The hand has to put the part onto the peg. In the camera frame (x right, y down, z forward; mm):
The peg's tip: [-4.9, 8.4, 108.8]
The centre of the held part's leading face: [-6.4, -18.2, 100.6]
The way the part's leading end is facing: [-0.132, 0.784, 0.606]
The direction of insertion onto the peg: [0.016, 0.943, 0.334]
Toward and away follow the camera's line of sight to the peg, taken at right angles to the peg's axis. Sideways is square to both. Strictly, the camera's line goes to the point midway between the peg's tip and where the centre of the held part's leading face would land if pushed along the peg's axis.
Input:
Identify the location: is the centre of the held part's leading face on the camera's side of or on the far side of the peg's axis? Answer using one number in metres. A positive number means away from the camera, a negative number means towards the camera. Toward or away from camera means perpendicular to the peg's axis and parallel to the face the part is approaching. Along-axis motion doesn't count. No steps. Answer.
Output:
0.0012
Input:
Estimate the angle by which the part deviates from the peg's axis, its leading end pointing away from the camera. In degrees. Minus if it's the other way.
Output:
19
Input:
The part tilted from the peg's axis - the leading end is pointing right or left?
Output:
Left
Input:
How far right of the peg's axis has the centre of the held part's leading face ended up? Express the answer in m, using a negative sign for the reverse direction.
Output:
-0.0010
